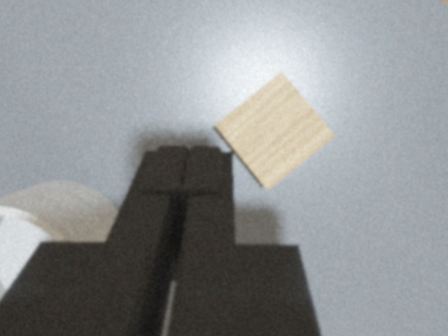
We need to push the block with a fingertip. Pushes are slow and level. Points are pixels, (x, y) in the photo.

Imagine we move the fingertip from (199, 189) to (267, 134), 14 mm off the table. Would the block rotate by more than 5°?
No

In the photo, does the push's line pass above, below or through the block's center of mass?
Through it

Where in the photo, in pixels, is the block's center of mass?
(272, 129)
